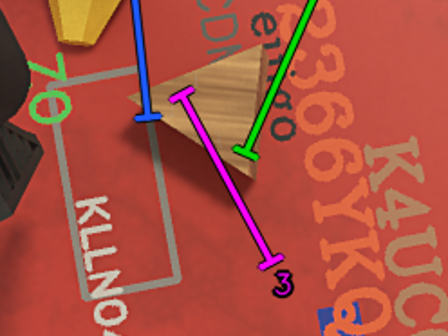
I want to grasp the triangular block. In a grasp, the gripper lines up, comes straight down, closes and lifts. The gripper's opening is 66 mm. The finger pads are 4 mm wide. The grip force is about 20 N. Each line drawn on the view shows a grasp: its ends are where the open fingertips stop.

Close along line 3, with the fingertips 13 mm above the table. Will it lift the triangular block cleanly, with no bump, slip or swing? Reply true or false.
false
